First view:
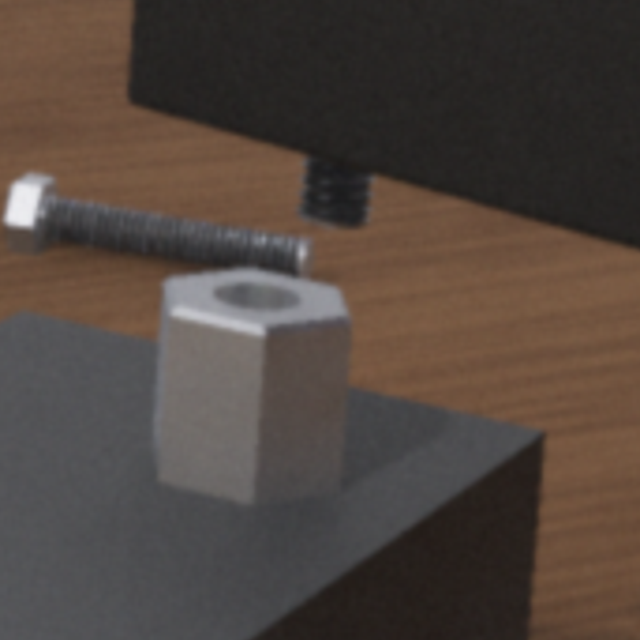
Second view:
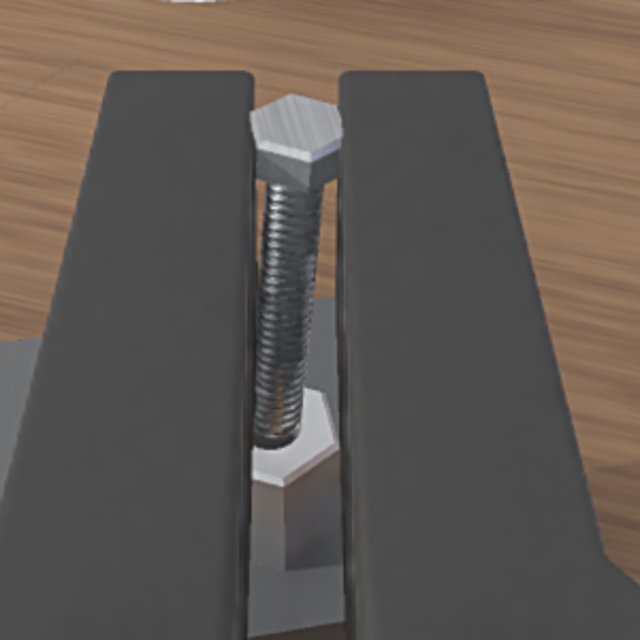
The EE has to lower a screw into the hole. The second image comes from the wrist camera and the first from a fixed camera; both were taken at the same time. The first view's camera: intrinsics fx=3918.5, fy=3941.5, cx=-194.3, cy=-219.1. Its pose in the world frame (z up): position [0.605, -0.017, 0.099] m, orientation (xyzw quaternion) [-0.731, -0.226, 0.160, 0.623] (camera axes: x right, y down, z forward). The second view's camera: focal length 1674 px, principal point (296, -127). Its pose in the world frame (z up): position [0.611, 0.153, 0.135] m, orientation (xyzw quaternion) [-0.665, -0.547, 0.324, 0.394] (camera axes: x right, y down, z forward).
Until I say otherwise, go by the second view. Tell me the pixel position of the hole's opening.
(270, 425)
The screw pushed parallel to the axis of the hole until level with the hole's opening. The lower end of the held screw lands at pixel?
(275, 469)
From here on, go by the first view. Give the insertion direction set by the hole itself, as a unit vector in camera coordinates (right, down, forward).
[-0.05, 0.98, 0.17]
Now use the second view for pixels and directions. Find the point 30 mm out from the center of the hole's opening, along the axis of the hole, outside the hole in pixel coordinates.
(267, 107)
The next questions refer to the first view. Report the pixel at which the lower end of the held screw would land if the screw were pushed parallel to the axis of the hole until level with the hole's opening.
(325, 314)
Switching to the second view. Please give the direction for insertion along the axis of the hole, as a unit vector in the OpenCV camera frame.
[0.00, 0.88, 0.48]
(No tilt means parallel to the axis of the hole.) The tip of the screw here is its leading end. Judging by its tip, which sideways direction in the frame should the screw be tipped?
Right
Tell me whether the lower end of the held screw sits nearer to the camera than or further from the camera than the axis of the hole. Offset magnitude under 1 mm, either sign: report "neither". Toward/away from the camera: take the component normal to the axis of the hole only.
Nearer
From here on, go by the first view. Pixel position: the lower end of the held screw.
(332, 220)
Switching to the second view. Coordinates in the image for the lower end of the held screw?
(274, 419)
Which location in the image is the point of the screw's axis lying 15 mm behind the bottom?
(288, 261)
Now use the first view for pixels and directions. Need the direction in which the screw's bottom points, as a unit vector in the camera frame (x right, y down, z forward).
[-0.10, 0.99, 0.12]
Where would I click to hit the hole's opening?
(257, 296)
